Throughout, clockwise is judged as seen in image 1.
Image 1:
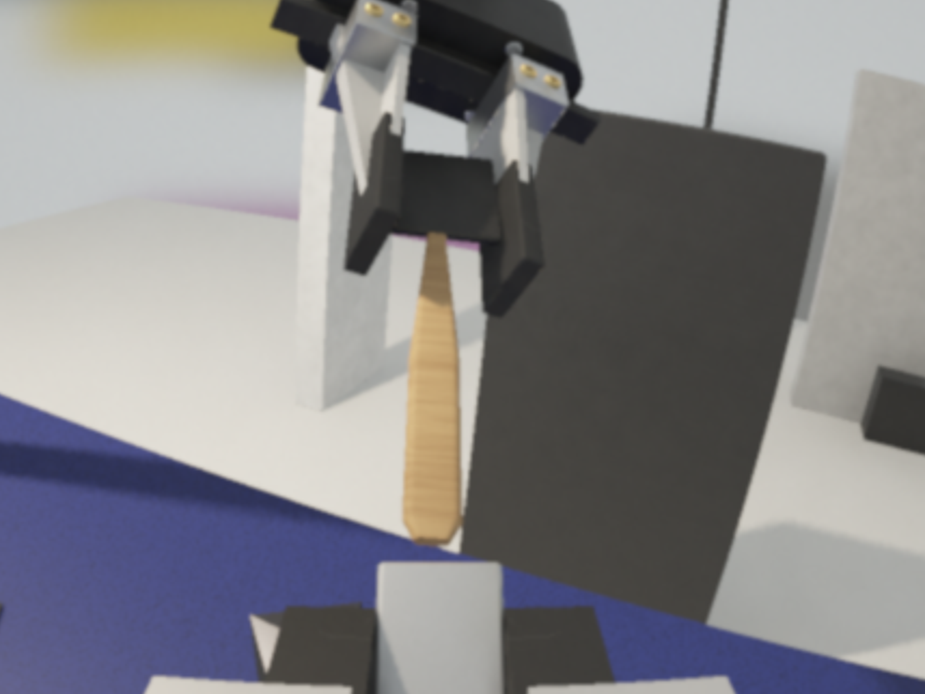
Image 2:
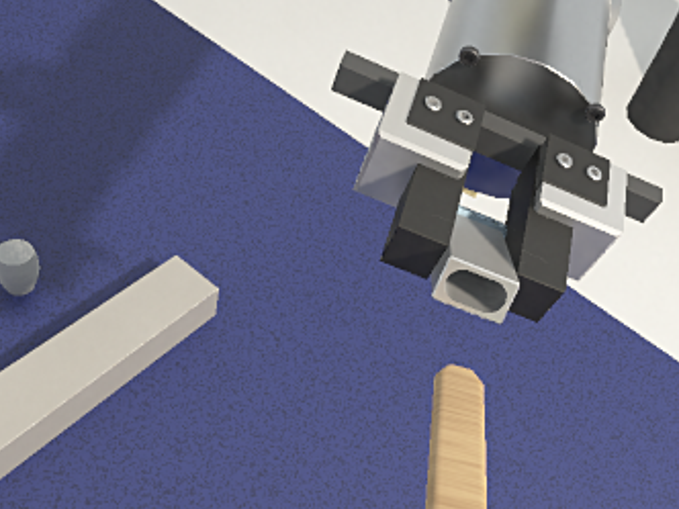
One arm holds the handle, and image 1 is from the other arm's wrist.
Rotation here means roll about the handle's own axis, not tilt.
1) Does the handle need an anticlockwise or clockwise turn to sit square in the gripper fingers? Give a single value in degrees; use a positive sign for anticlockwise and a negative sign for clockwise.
-17.6
